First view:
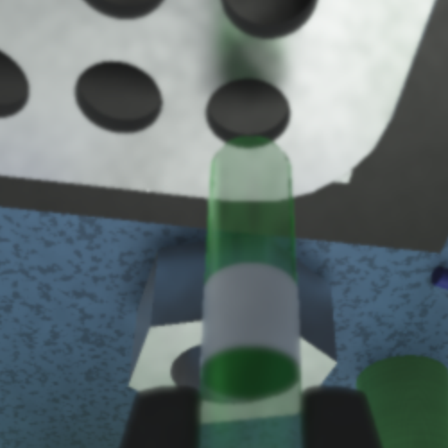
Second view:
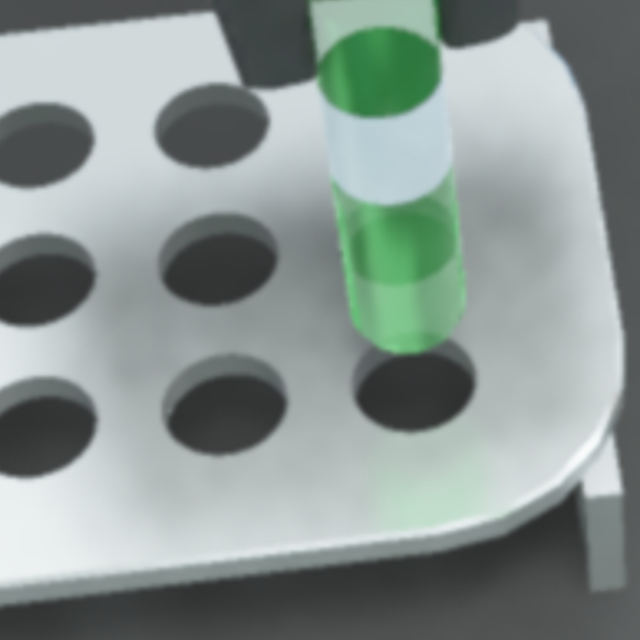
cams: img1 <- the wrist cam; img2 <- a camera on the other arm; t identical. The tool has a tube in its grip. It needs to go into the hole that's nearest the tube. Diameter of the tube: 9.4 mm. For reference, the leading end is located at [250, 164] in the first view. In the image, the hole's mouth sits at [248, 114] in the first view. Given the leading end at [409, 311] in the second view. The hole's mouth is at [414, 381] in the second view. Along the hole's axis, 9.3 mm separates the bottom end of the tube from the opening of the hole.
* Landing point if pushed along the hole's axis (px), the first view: [251, 114]
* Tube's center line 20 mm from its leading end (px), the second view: [389, 149]
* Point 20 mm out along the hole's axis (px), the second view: [394, 229]
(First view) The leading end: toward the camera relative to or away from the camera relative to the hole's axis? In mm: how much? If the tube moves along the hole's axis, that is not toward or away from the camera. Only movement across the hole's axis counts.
Toward, 0.1 mm
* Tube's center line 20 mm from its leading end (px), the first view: [250, 300]
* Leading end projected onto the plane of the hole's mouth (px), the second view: [417, 379]
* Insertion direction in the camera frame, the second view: [0.02, 0.66, 0.75]
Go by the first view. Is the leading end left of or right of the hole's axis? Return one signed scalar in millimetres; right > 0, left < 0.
0.4
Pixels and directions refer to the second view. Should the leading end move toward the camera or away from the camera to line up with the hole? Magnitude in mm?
Toward, 0.2 mm
